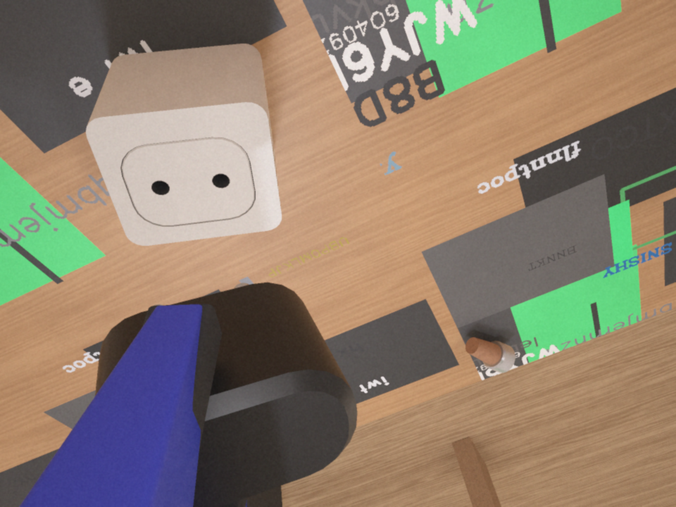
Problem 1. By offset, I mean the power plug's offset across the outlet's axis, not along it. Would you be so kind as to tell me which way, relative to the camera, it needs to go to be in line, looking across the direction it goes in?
Away from the camera
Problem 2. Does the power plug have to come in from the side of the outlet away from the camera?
No
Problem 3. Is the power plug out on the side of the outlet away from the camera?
No
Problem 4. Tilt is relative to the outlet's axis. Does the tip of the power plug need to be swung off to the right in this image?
Yes.
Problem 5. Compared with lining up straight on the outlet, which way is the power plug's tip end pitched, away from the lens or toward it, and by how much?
Away from the lens, 18°
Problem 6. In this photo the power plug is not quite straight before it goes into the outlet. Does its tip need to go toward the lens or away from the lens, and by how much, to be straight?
Toward the lens, 18°
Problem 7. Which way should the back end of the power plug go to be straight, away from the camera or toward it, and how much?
Away from the camera, 18 degrees.
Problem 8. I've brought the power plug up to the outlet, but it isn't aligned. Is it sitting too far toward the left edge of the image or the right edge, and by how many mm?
The right edge, 4.7 mm
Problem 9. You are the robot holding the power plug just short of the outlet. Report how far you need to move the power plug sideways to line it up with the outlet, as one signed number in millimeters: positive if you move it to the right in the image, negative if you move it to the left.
-4.7 mm
